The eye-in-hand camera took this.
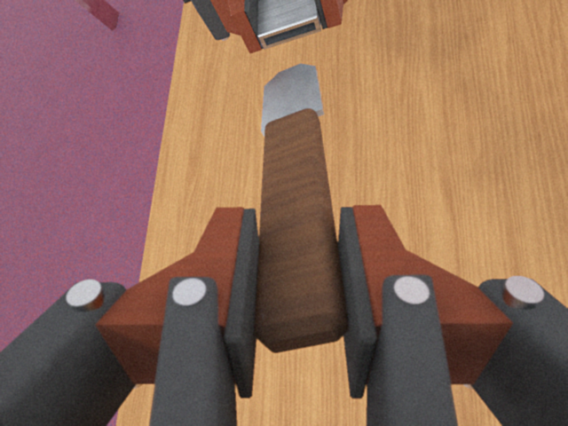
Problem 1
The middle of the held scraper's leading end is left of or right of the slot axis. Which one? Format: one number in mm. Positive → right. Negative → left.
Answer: -1
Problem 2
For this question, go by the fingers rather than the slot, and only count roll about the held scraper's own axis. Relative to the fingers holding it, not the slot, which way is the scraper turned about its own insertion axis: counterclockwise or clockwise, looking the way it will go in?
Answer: Counterclockwise
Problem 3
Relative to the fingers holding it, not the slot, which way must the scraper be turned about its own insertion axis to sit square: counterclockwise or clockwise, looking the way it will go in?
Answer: Clockwise
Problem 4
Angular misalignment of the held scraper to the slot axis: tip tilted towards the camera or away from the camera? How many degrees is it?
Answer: away, 16.3°
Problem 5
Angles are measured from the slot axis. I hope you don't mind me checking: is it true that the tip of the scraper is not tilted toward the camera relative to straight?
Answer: Yes
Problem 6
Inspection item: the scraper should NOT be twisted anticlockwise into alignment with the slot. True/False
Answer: True
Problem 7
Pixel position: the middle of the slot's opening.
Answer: (289,34)
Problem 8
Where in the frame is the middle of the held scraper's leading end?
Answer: (289,69)
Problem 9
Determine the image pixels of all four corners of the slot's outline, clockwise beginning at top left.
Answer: (263,38), (314,21), (316,29), (266,45)
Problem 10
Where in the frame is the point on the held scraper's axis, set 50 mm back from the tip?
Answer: (293,148)
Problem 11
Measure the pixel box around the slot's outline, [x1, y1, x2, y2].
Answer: [263, 21, 316, 45]
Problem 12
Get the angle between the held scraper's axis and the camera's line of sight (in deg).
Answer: 23.5°
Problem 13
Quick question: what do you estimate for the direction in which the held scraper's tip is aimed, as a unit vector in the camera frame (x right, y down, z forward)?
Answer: [-0.01, -0.70, 0.71]
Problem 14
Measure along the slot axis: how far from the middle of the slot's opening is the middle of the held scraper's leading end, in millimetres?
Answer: 19 mm
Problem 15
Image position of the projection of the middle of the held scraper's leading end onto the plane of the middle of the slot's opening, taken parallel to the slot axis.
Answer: (288,35)
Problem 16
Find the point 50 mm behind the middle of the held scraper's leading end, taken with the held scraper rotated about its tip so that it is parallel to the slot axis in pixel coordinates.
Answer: (295,184)
